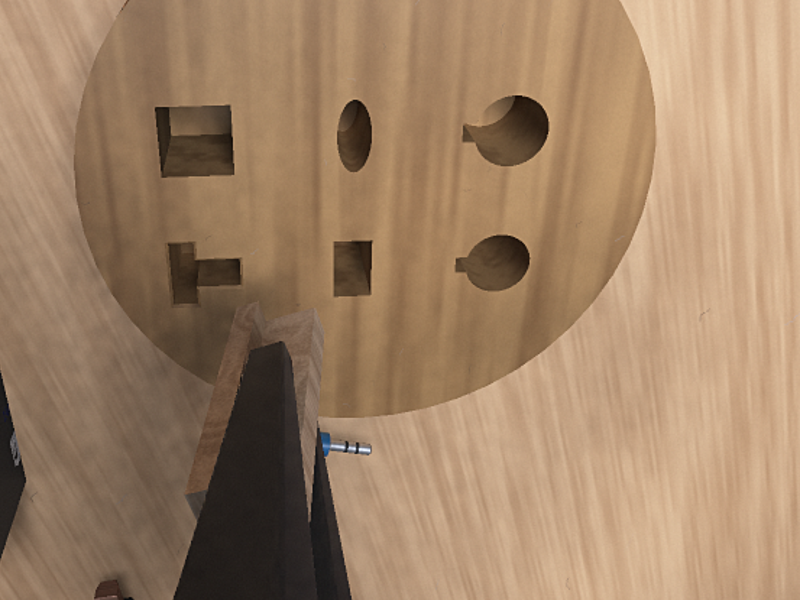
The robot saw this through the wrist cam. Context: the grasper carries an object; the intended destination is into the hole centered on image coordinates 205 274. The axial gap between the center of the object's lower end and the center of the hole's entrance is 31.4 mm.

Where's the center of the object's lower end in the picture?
[284, 329]

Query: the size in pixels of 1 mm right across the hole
4.2

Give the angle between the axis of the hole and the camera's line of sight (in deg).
29 degrees

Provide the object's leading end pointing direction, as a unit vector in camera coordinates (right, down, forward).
[0.07, -0.41, 0.91]

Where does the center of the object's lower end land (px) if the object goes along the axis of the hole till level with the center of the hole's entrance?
[279, 257]

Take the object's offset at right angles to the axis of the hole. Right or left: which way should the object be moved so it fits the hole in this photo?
left

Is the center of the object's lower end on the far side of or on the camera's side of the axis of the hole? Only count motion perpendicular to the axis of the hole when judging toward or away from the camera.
Camera's side

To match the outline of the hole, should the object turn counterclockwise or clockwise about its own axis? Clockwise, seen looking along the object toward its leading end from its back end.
Clockwise

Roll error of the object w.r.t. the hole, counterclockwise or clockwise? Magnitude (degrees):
Counterclockwise, 18 degrees
